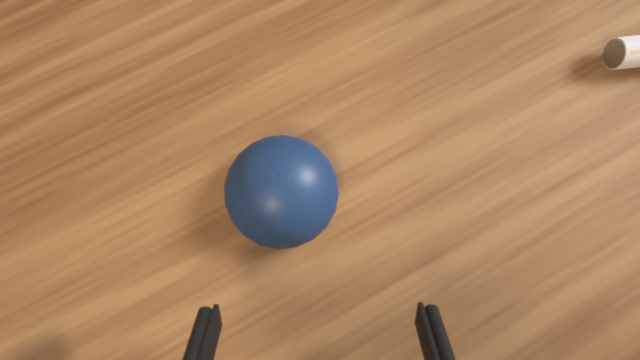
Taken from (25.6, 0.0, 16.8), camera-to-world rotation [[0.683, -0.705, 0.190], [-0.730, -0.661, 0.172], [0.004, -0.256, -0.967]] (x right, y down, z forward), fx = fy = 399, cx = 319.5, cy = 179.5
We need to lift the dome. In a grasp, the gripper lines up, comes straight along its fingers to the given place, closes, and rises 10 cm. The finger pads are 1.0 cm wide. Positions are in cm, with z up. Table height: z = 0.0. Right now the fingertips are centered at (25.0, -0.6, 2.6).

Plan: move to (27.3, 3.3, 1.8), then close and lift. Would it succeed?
No

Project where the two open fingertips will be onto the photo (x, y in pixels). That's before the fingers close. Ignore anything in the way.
(199, 193) and (370, 192)
